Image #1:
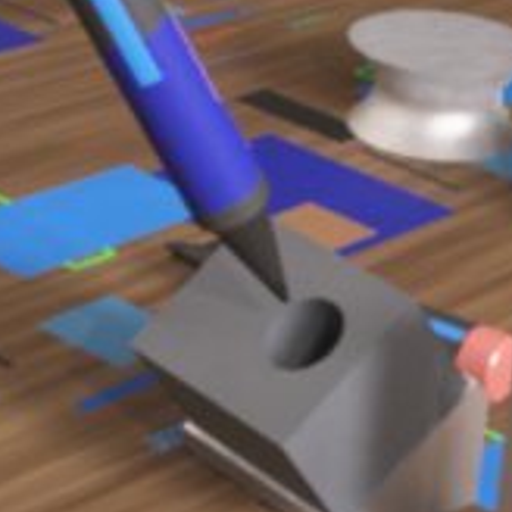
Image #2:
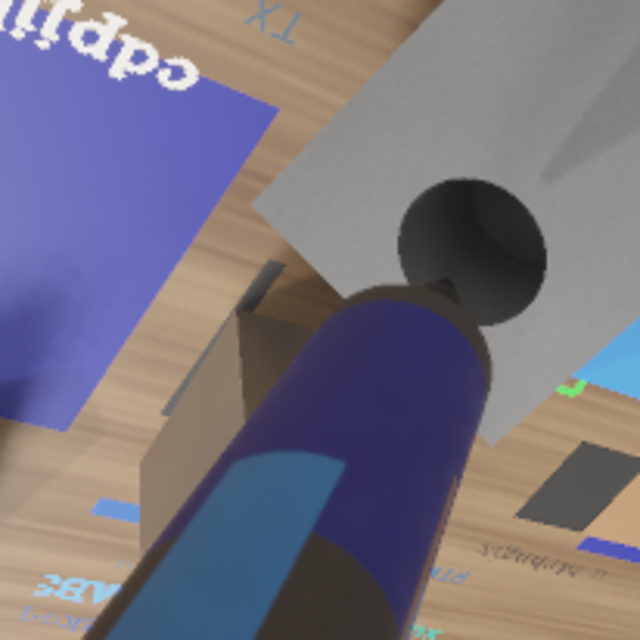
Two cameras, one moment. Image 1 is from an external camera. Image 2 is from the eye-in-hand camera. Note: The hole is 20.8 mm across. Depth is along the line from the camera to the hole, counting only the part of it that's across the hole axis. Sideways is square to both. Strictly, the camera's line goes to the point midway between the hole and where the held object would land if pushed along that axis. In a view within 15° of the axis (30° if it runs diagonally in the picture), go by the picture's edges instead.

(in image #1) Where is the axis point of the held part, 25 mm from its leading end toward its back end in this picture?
(241, 221)

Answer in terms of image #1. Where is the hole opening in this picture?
(304, 334)

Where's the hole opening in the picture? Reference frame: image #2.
(471, 253)

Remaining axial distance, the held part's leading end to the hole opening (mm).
12.2 mm

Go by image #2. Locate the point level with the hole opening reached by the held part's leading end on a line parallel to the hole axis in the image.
(476, 259)

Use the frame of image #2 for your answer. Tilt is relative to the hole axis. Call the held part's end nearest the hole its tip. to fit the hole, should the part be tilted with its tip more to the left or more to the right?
right

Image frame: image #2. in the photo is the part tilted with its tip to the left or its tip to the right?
left

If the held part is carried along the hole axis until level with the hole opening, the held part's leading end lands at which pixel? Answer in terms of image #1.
(307, 331)

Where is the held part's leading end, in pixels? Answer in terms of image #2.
(445, 285)

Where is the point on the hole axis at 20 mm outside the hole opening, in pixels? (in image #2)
(418, 298)

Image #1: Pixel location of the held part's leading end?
(286, 301)

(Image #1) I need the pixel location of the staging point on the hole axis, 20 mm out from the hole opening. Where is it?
(269, 284)

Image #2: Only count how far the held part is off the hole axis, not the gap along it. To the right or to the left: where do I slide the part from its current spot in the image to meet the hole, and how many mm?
To the left, 0.7 mm

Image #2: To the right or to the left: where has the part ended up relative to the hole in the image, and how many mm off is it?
To the right, 0.7 mm

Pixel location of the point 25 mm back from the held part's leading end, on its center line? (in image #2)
(411, 351)
